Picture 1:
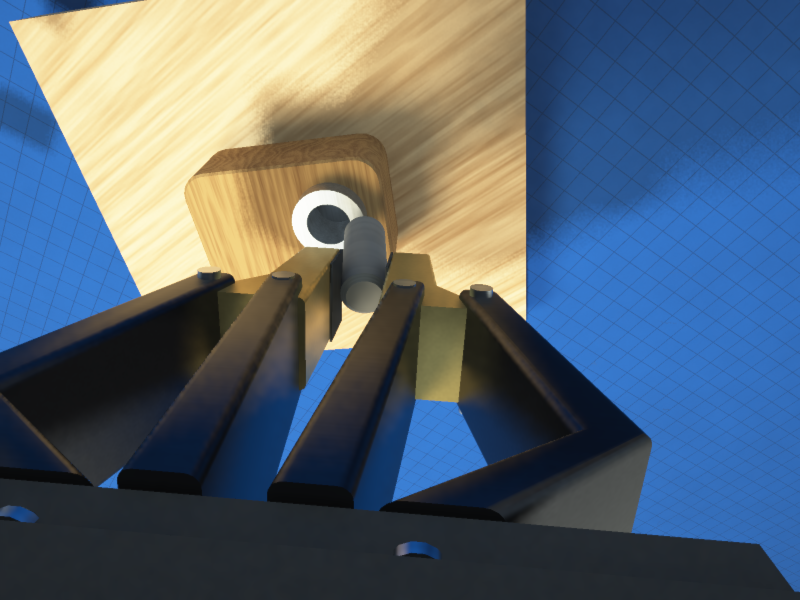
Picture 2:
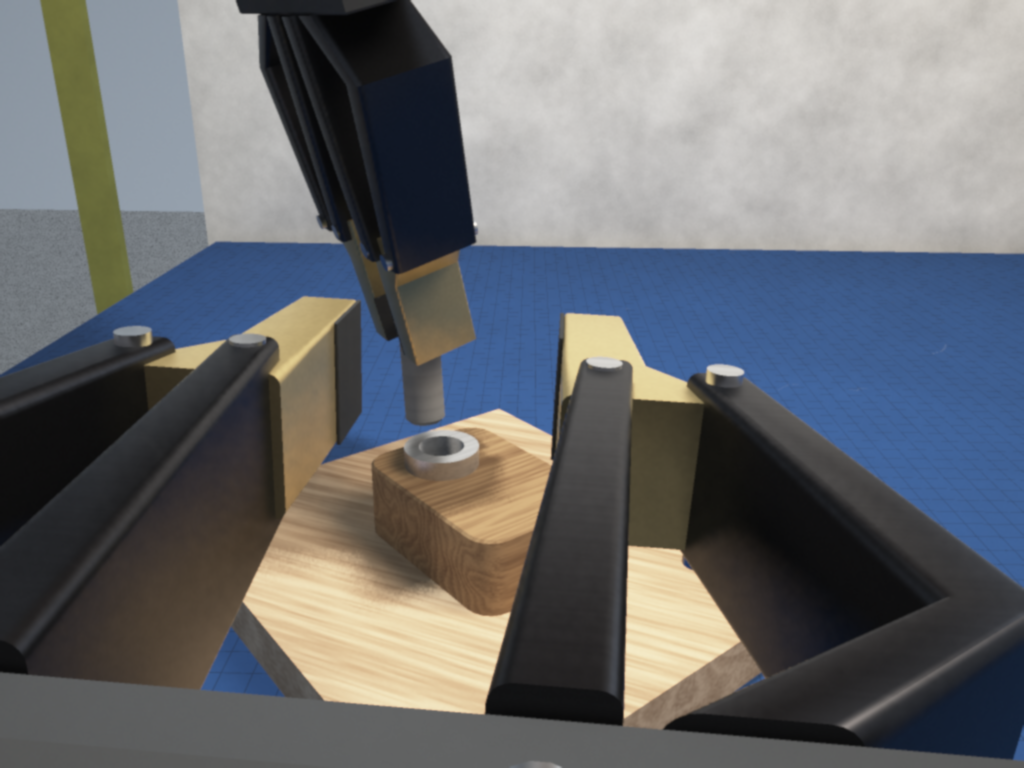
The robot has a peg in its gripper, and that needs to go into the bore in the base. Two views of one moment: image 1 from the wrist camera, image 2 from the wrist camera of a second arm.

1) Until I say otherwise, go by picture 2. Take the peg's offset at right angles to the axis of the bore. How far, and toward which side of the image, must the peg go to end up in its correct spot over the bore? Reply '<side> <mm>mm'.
right 4.8mm
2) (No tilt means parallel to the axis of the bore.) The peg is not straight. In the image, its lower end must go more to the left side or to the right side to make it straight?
left
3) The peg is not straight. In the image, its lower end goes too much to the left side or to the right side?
right
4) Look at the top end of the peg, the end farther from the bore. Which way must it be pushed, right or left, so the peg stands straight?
Right
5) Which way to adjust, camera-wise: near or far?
Near.
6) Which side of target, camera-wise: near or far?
Far.
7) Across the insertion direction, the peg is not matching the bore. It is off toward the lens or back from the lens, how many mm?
Back from the lens, 10.9 mm.
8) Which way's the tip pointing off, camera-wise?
Toward the camera.
